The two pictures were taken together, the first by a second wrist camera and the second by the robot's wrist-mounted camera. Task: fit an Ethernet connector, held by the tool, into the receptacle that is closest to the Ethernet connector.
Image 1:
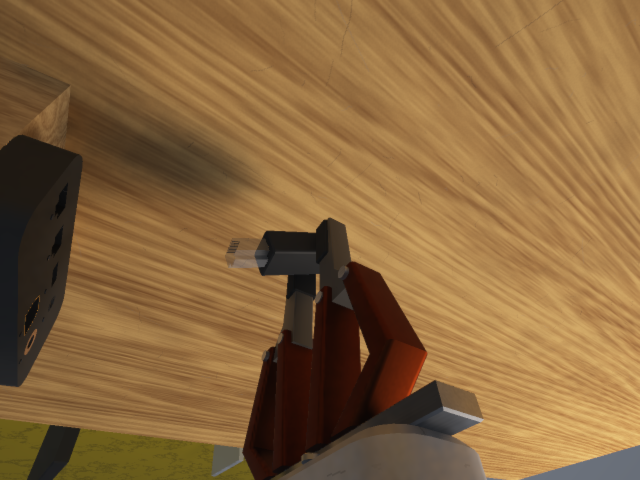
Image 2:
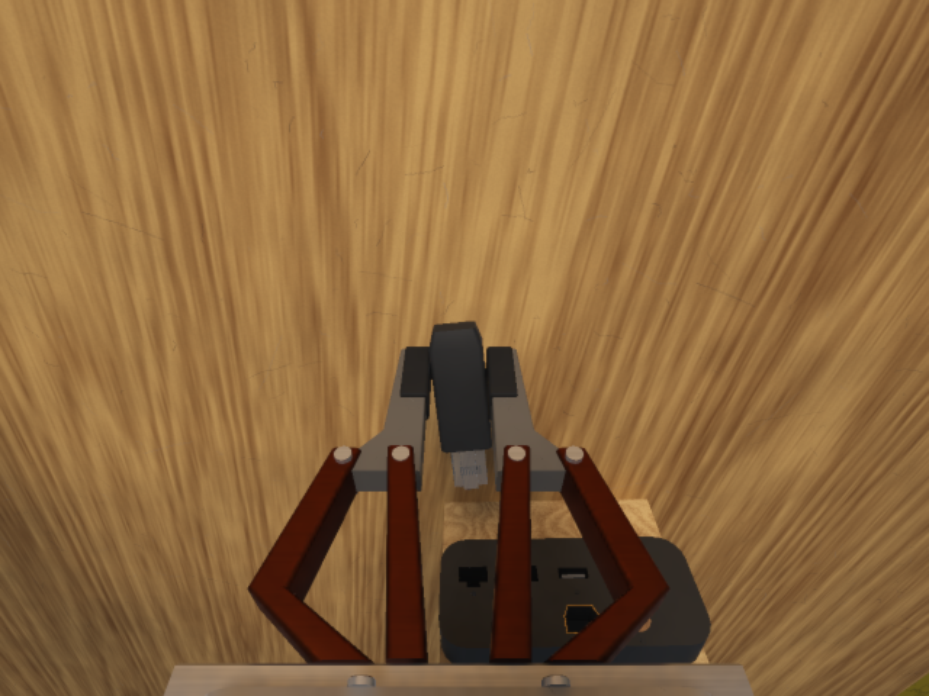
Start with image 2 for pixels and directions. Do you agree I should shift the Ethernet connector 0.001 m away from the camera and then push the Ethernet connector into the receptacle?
Not yet. Tilt the Ethernet connector's rear end 5° right and 18° towards the camera, pivoting on its tip. Then make that move, and push it straight in.
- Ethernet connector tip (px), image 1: (230, 253)
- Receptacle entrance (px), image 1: (62, 200)
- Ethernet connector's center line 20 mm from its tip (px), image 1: (273, 253)
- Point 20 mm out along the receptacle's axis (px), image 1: (125, 219)
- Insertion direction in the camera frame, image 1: [-0.87, -0.30, -0.40]
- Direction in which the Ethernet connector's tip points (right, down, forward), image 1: [-0.83, -0.02, -0.55]
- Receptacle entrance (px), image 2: (473, 574)
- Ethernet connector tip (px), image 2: (471, 480)
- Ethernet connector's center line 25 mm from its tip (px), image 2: (464, 416)
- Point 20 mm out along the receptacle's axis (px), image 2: (472, 545)
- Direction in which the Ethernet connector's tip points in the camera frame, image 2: [0.10, 0.95, 0.29]
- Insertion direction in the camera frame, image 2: [0.03, 0.82, 0.57]
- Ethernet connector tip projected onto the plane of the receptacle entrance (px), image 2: (473, 577)
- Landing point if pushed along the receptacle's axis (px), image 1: (60, 203)
